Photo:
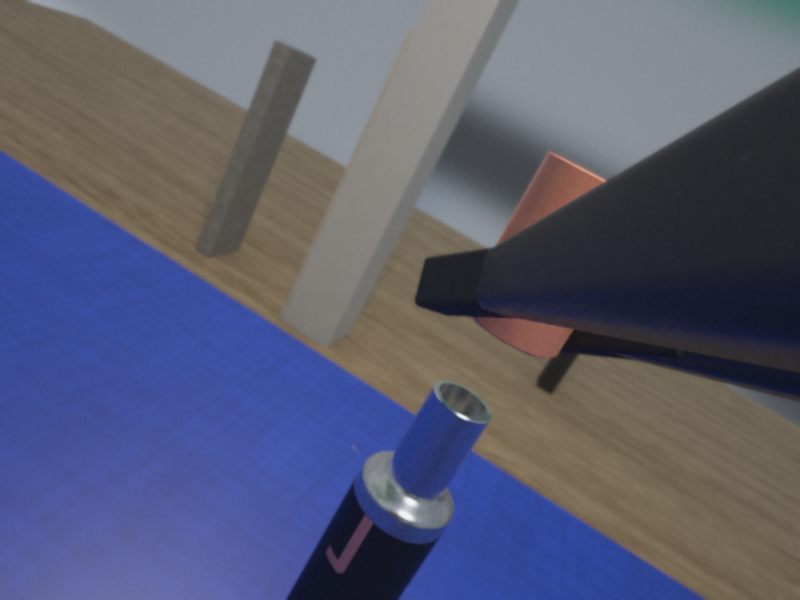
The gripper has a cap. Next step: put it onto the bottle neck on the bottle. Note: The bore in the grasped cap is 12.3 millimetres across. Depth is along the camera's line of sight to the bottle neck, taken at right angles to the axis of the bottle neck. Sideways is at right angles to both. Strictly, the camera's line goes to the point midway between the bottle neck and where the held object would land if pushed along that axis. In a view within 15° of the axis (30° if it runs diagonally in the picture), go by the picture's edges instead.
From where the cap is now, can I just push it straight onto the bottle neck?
Yes. It's lined up and straight, so push it straight on.
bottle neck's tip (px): (463, 400)
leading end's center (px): (509, 327)
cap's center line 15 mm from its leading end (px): (563, 239)
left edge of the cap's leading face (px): (464, 300)
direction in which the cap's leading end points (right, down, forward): [-0.44, 0.83, 0.34]
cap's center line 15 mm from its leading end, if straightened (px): (564, 239)
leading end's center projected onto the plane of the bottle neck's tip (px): (463, 401)
